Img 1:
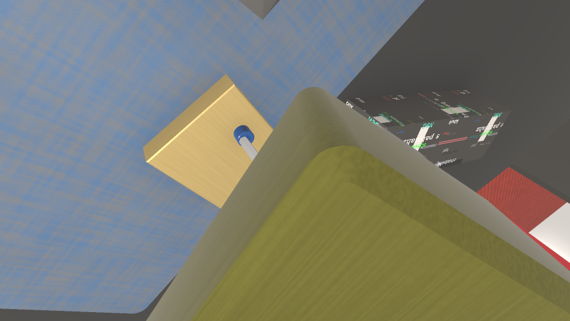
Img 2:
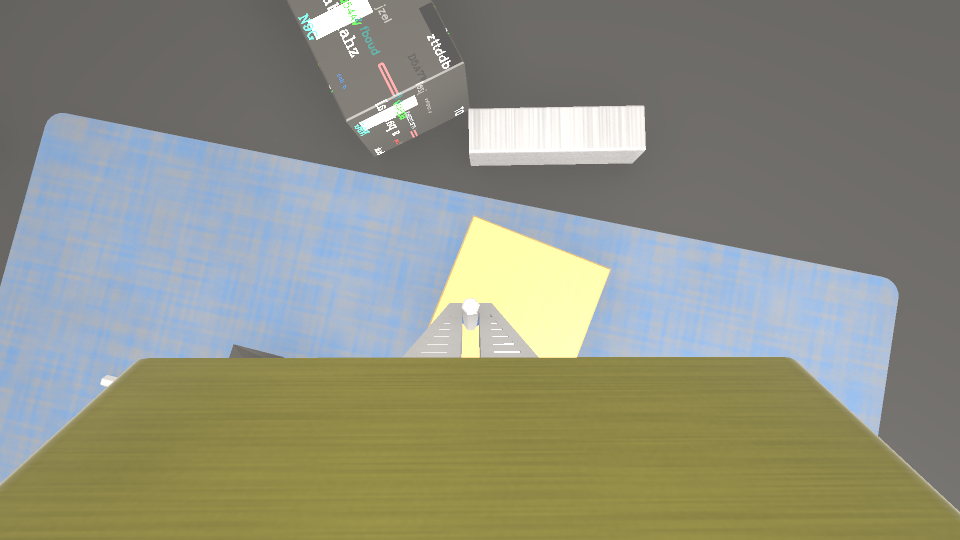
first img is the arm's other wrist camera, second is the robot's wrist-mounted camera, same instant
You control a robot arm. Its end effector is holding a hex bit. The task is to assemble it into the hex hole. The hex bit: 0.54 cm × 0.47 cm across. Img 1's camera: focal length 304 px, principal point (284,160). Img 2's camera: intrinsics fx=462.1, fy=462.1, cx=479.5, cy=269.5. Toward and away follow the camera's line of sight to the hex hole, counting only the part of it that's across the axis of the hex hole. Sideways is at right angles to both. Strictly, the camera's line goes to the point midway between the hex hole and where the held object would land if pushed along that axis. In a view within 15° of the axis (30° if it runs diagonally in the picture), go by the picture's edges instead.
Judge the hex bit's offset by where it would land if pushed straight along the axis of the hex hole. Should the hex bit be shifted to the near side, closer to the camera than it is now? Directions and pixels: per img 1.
No
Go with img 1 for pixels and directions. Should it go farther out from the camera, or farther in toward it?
Farther out from the camera, 3.4 mm.
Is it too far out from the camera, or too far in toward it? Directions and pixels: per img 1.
Too far in toward the camera, 3.4 mm.
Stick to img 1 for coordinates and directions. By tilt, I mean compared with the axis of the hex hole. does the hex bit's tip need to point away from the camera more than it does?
yes
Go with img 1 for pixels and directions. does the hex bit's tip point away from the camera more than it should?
no
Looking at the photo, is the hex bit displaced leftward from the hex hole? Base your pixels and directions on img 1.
Yes
